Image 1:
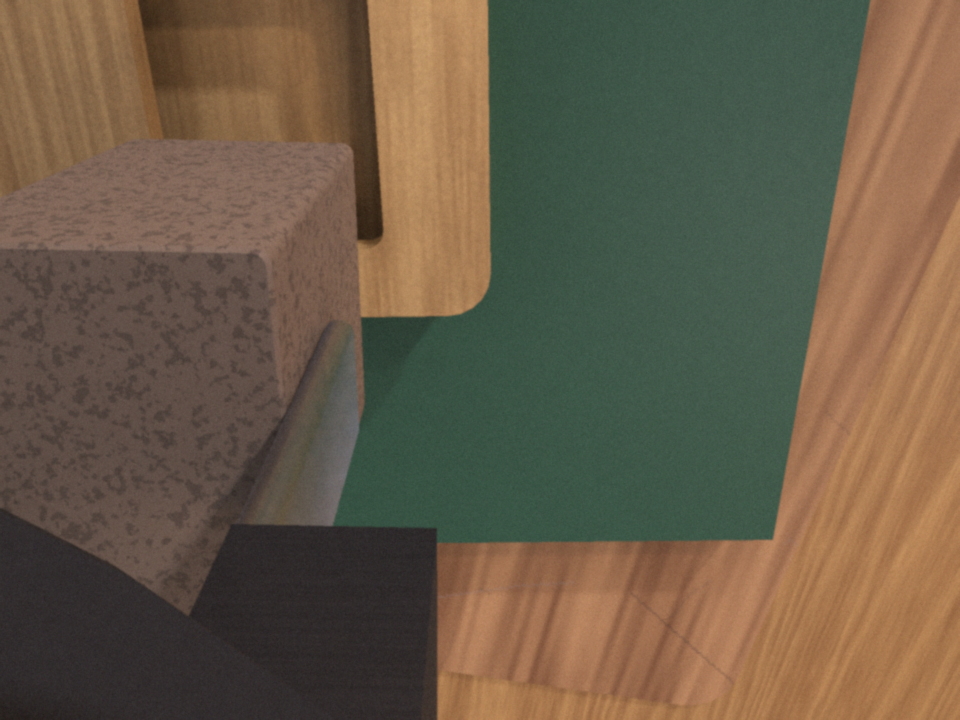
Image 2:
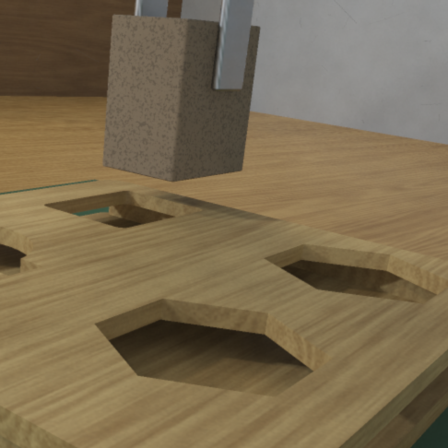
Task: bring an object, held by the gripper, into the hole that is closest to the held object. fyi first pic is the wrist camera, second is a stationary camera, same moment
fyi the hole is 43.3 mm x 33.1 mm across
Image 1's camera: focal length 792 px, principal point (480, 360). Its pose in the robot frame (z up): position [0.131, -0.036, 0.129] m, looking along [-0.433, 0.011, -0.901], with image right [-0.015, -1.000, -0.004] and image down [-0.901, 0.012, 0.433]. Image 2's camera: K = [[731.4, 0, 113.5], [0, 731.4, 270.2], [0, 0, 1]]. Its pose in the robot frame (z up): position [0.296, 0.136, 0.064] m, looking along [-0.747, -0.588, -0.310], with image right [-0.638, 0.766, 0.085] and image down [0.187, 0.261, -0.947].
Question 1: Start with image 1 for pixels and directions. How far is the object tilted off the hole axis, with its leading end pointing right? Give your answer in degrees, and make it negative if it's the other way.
-1

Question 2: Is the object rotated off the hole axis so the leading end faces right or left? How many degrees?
Left, 1 degree

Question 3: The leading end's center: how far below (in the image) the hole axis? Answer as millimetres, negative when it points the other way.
23.3

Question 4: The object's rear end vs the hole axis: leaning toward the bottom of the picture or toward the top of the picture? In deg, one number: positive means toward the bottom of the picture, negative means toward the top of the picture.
0

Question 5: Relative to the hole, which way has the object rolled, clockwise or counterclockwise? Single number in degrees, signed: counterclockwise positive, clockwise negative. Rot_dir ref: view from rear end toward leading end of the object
-2

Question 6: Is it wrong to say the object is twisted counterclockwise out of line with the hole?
Yes
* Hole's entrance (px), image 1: (259, 104)
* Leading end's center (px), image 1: (254, 284)
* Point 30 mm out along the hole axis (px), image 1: (188, 143)
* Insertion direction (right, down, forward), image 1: [0.00, -0.43, 0.90]
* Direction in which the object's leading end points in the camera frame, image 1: [-0.01, -0.43, 0.91]
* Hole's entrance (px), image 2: (125, 207)
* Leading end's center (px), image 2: (173, 168)
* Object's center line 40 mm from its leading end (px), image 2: (185, 44)
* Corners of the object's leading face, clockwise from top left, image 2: (100, 165), (174, 156), (243, 170), (172, 182)
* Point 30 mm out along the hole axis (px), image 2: (134, 111)
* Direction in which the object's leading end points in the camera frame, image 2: [-0.07, 0.95, 0.31]
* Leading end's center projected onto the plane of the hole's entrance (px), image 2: (170, 199)
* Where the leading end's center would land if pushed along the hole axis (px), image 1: (272, 260)

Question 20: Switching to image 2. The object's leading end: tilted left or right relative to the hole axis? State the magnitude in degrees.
Right, 1 degree
